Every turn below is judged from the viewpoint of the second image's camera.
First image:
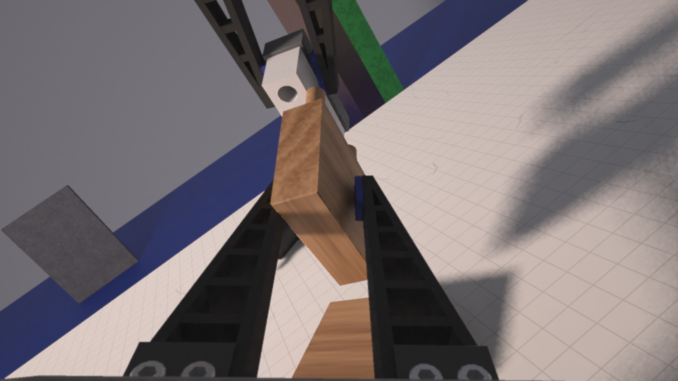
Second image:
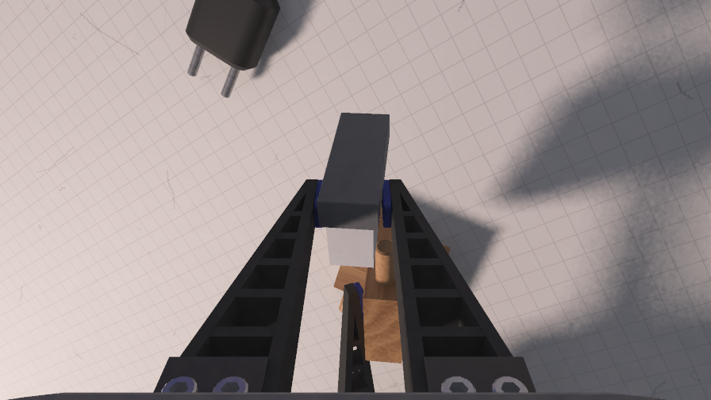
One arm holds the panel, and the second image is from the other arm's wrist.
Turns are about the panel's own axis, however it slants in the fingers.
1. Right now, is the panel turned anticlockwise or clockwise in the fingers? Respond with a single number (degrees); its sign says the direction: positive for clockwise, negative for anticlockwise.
24

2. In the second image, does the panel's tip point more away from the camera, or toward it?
toward
